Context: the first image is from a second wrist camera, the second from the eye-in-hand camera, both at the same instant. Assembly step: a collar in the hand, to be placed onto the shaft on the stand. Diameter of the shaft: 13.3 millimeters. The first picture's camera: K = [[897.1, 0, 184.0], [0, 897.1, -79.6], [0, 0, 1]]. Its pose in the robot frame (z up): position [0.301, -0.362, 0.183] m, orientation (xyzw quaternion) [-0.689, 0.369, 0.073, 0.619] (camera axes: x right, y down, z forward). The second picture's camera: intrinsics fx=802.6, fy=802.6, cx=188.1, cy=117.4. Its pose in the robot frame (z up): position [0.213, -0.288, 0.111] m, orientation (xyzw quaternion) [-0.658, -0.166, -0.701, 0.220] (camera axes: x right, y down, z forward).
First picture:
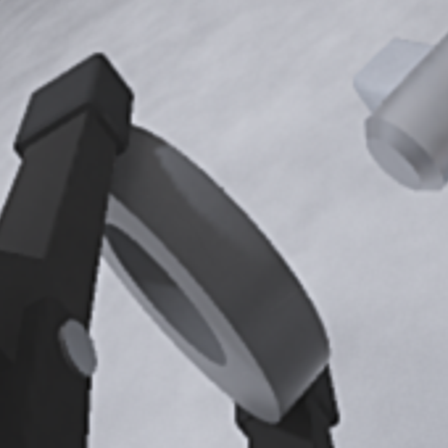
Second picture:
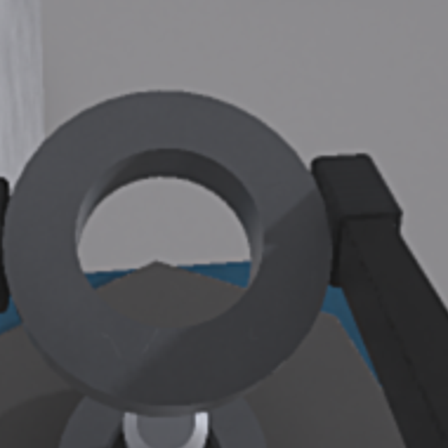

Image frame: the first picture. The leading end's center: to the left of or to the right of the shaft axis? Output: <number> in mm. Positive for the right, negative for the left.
-10.4

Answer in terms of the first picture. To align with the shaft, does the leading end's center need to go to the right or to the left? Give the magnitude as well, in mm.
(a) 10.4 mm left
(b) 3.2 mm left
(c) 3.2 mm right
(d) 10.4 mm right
d

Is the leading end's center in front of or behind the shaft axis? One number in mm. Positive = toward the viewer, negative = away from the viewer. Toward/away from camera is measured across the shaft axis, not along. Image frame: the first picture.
-14.7

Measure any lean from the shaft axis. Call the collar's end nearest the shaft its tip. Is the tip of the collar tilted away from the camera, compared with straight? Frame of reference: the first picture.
Yes
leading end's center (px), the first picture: (213, 241)
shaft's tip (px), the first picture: (393, 164)
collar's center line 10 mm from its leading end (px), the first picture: (162, 292)
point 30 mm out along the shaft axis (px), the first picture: (238, 334)
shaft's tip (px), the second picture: (166, 420)
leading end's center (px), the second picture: (165, 257)
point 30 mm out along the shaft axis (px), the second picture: (169, 370)
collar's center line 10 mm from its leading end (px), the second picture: (170, 233)
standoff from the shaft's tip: 22.3 mm
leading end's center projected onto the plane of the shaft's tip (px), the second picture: (163, 307)
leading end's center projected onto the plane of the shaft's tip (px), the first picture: (316, 135)

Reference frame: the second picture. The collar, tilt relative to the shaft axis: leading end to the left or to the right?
left

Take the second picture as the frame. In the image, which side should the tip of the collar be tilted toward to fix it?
Right
